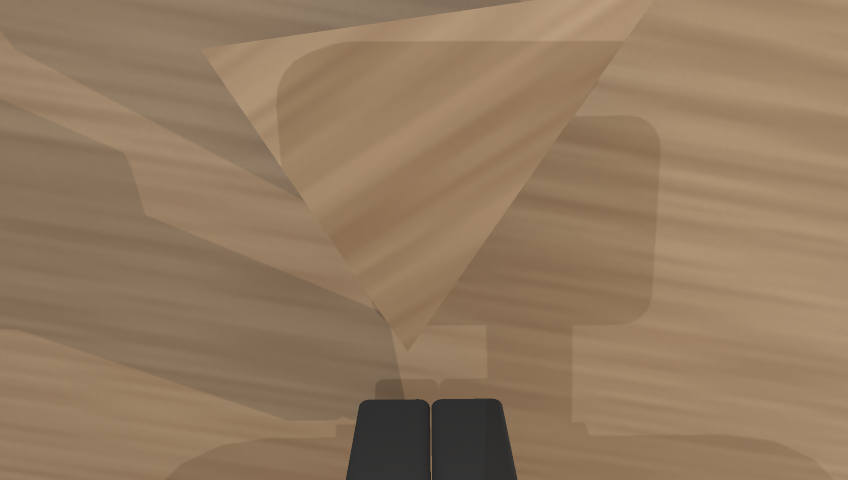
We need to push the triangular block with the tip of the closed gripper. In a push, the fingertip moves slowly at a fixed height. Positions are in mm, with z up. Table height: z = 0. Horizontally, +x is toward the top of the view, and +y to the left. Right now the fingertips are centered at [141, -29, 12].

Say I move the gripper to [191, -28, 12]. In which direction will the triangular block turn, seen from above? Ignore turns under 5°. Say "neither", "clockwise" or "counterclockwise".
clockwise

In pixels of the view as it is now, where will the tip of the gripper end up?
[424, 151]

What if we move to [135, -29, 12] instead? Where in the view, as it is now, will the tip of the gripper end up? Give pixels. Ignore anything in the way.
[430, 477]
